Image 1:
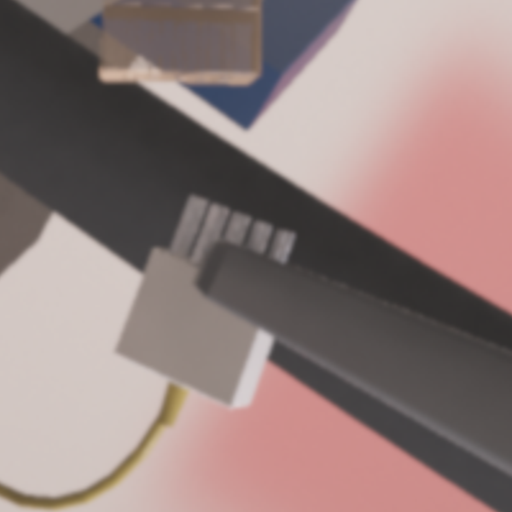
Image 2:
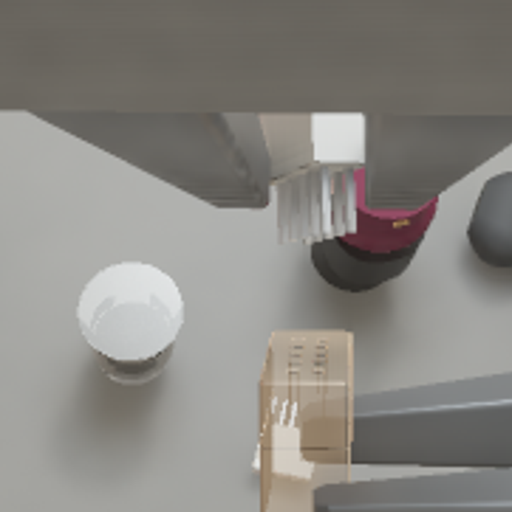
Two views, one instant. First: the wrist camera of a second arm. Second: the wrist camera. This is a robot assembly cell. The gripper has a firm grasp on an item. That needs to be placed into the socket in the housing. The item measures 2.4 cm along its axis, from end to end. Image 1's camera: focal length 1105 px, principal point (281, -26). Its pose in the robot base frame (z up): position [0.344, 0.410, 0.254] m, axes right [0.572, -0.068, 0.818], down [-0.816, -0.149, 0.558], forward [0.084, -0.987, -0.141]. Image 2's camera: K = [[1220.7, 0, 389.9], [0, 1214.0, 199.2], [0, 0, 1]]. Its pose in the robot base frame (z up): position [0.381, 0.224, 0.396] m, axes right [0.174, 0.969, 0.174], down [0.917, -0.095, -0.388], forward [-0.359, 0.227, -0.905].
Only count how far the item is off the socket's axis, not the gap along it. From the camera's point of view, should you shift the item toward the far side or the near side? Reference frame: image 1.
The far side
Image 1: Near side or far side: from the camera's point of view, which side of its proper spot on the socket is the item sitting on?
Near side
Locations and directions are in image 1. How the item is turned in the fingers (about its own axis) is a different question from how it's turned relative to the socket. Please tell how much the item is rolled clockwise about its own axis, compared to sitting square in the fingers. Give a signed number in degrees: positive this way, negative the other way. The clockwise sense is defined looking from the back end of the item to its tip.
-26
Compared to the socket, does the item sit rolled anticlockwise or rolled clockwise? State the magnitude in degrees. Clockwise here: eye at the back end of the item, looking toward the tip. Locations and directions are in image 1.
anticlockwise, 27 degrees
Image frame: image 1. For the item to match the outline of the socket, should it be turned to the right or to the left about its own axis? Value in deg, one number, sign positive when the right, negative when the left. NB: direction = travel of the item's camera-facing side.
27
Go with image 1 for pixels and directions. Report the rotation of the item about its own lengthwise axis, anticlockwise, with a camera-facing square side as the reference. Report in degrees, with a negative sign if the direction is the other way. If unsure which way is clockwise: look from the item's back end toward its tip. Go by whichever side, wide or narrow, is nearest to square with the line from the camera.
19
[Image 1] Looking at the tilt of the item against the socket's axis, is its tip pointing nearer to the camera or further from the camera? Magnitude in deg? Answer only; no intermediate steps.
nearer, 1 degree
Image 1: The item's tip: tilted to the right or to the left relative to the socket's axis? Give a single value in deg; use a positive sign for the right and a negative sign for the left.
20
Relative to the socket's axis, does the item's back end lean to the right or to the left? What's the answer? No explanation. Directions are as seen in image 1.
left
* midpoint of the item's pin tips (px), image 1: (242, 215)
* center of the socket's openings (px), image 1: (178, 78)
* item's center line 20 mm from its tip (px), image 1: (191, 353)
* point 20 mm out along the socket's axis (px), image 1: (174, 218)
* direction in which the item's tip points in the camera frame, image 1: [0.35, -0.92, 0.19]
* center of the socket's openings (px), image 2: (308, 354)
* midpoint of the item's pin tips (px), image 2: (316, 238)
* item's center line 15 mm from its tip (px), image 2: (311, 127)
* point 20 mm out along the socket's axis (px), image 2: (307, 218)
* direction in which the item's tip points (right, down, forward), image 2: [0.05, 0.99, -0.13]
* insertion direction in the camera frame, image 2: [-0.01, 0.98, 0.20]
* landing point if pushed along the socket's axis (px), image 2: (316, 377)
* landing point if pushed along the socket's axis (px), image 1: (244, 78)
